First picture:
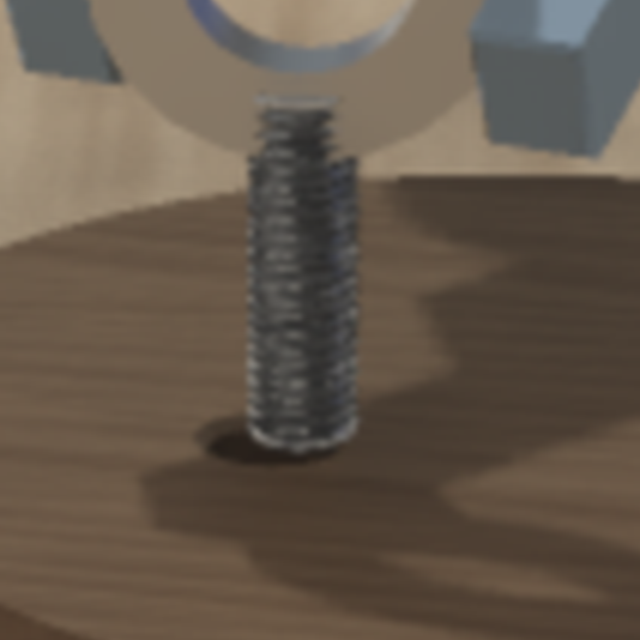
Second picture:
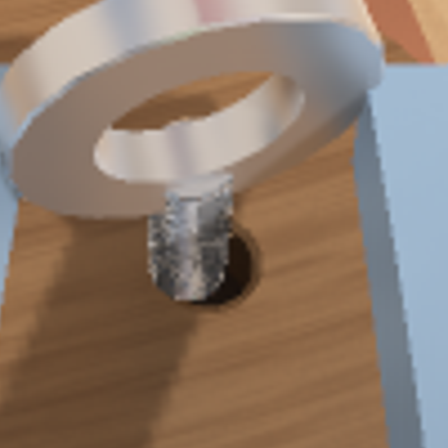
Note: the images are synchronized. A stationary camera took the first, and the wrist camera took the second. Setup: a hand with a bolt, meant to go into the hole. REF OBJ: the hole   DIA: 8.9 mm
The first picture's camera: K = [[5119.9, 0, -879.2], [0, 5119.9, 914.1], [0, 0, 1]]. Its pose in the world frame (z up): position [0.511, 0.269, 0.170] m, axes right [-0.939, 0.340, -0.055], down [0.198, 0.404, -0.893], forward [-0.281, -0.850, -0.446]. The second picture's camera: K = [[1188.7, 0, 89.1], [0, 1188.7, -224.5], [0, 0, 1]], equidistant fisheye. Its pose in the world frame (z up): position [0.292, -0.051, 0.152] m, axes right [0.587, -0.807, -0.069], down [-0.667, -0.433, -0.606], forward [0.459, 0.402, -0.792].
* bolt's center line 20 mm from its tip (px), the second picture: x=189, y=192
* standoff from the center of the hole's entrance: 1.0 mm
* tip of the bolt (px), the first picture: x=302, y=429
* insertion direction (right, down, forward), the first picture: [0.05, 0.89, 0.45]
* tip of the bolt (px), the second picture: x=187, y=267

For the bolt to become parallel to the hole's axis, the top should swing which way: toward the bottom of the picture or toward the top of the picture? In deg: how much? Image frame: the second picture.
6.0° down

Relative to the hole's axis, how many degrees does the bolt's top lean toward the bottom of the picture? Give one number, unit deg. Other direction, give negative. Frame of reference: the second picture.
-6.0

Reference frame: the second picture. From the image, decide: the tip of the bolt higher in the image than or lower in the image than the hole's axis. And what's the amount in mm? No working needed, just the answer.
0.5 mm lower
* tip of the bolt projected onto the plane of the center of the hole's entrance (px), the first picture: x=302, y=442
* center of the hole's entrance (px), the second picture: x=210, y=264
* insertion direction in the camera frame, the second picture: [0.07, 0.61, 0.79]
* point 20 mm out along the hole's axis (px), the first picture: x=281, y=179
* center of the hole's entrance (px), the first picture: x=268, y=439
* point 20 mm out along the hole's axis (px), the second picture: x=216, y=211
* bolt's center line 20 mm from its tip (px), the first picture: x=303, y=178
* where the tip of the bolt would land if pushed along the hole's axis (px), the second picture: x=187, y=269

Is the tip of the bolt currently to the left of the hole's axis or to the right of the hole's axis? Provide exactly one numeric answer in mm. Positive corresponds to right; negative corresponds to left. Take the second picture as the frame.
-2.4
